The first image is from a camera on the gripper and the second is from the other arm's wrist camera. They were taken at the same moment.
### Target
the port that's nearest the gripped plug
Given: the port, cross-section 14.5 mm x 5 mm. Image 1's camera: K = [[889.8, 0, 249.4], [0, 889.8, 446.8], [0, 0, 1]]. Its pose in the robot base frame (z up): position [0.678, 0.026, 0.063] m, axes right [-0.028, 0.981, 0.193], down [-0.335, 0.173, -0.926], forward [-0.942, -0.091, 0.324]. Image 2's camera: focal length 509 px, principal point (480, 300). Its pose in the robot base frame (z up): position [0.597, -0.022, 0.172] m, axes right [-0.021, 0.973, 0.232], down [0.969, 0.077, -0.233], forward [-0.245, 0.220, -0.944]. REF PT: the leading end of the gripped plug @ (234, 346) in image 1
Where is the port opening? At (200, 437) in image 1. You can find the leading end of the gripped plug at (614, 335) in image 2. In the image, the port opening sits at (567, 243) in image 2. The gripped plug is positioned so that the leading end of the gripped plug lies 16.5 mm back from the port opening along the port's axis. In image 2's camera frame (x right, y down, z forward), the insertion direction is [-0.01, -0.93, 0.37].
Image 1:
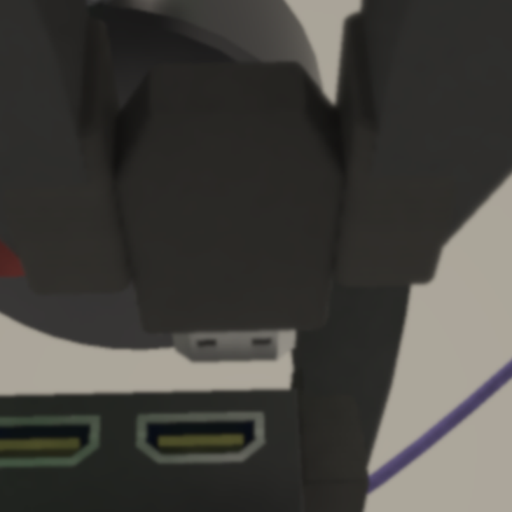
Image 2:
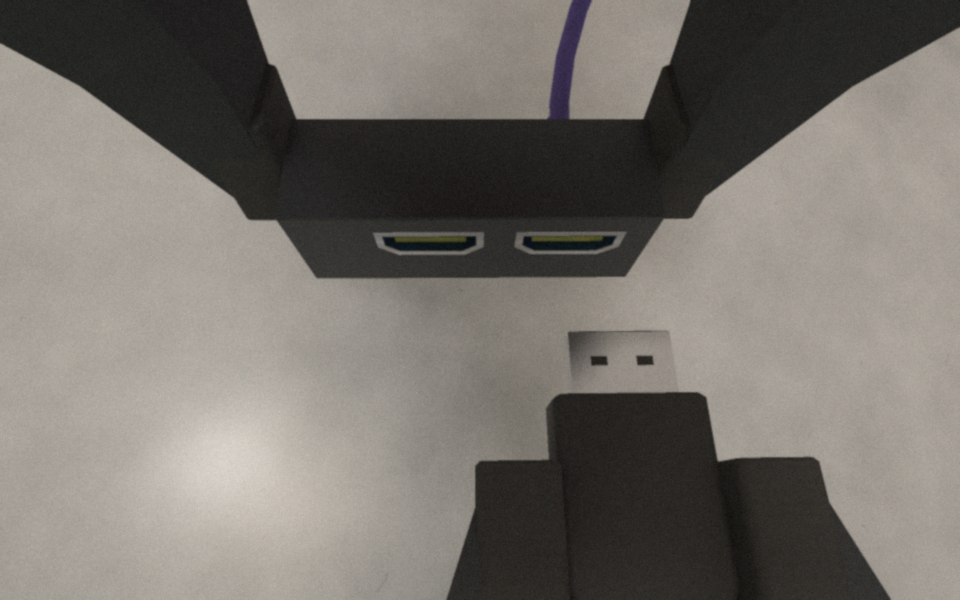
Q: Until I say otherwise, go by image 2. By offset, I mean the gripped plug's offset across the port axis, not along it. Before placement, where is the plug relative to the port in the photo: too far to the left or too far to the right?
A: It's too far to the right.
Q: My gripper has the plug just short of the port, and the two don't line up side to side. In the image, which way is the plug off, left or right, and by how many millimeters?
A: Right, 5.4 mm
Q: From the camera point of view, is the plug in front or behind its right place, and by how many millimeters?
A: In front, 1.9 mm
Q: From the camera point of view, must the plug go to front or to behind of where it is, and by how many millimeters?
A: To behind, 1.9 mm
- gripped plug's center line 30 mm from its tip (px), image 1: (228, 154)
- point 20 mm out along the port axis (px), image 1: (191, 353)
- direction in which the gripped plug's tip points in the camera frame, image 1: [0.00, 0.46, 0.89]
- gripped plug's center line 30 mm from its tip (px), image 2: (642, 574)
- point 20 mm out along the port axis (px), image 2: (578, 365)
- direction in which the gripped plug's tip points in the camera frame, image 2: [-0.01, -0.93, 0.37]
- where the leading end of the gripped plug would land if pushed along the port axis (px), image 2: (602, 233)
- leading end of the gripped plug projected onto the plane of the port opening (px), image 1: (236, 415)
